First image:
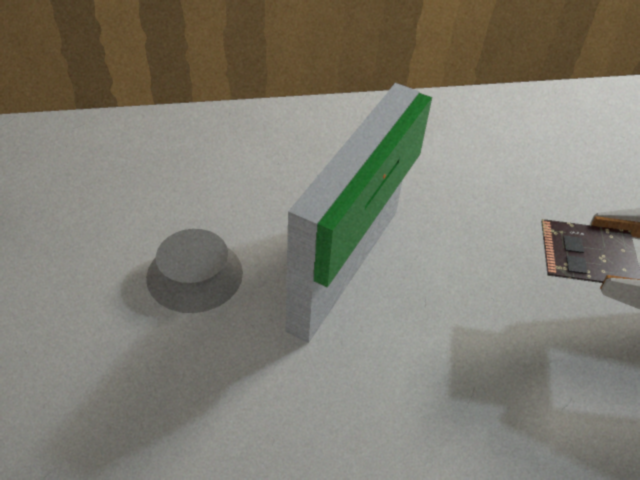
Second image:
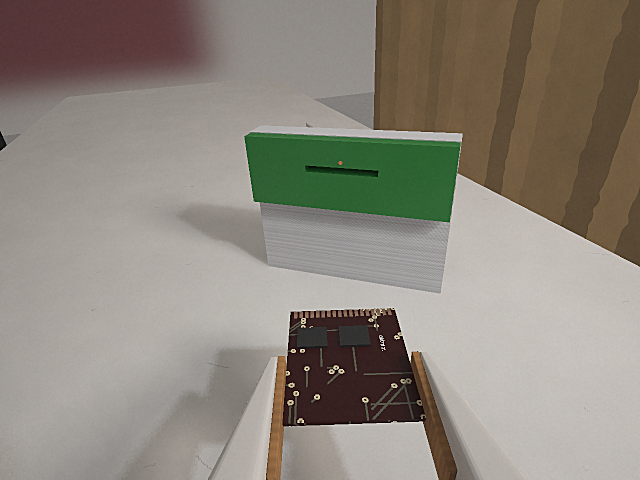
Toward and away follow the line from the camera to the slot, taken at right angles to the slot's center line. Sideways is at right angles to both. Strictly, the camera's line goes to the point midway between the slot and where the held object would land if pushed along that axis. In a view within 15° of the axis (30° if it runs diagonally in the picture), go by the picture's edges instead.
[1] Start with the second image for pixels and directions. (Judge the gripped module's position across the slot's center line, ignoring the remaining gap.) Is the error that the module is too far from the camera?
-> Yes
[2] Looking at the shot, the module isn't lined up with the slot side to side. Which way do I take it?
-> Left
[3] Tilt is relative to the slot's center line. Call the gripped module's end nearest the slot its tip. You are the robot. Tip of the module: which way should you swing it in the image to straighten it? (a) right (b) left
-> a
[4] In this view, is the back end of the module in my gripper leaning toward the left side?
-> No
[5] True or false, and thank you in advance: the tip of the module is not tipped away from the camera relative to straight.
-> False
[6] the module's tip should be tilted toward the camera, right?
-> yes
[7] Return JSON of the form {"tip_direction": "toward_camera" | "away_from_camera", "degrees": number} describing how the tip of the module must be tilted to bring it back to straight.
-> {"tip_direction": "toward_camera", "degrees": 10}
